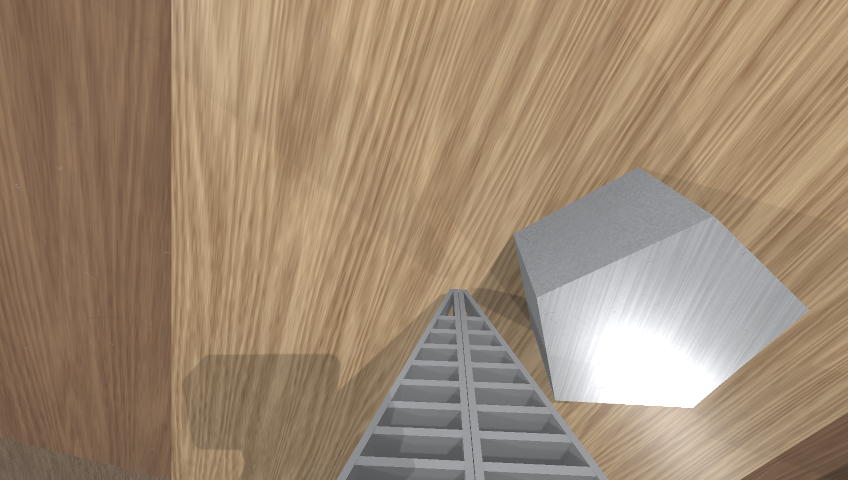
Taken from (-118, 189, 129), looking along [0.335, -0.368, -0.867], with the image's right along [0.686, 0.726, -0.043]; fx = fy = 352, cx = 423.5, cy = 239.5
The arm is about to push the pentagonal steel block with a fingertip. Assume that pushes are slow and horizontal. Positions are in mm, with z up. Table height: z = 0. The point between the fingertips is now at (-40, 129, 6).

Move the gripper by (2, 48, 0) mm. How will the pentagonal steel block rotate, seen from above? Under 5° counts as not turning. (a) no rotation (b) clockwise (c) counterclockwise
b

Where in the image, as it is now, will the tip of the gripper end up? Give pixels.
(553, 233)

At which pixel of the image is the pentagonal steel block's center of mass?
(627, 295)

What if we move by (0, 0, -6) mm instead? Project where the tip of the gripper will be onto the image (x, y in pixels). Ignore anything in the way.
(457, 287)

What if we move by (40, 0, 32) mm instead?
(526, 406)
